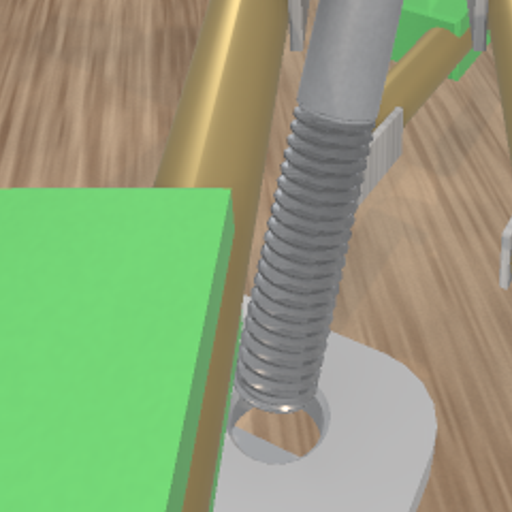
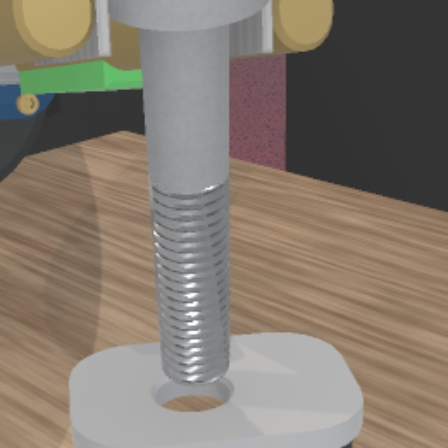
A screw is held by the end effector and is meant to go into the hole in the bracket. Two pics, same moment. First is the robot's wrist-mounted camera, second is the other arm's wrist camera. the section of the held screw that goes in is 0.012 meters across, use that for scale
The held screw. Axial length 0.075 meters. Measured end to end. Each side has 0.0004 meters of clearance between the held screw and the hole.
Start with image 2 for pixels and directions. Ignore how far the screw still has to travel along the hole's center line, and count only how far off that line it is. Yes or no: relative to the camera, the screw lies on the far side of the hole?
Yes
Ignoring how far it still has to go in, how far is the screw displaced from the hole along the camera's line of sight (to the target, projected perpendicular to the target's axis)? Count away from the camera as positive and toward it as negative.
+0.7 mm
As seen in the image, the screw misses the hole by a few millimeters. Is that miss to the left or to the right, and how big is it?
To the right, 0.7 mm
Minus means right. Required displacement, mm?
0.7 mm
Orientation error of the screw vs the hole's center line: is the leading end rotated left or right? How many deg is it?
0.2° left
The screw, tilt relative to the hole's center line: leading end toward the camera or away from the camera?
Away
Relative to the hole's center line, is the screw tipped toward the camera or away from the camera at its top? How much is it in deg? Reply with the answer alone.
15.8° toward
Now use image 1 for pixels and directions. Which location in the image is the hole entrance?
x=278, y=414
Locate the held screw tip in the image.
x=273, y=386
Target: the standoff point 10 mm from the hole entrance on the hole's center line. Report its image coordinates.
x=284, y=352
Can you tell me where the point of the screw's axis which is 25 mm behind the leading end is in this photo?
x=315, y=203
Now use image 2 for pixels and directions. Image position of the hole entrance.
x=192, y=390
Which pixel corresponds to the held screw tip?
x=195, y=363
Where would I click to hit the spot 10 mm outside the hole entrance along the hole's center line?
x=190, y=338
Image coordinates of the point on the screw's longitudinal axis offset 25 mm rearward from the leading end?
x=191, y=246
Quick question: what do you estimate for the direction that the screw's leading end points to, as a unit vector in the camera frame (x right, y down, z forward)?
[0.04, 0.74, 0.68]
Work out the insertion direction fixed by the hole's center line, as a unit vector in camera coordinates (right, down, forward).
[0.04, 0.89, 0.45]
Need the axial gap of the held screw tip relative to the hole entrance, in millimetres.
4.8
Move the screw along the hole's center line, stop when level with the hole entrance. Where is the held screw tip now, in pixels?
x=196, y=388
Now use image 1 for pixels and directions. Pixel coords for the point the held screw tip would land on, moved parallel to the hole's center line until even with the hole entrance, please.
x=270, y=415
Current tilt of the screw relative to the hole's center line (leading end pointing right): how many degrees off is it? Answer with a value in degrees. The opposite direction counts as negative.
-7.8
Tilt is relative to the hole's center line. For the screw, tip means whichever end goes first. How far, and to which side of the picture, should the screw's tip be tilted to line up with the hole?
7.8° to the right
